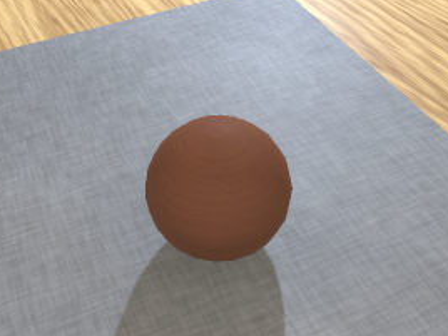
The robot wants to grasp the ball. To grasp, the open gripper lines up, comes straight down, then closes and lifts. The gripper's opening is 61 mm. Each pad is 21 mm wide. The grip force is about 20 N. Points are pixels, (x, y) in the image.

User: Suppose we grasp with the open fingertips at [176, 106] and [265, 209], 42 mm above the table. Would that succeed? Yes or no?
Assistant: No
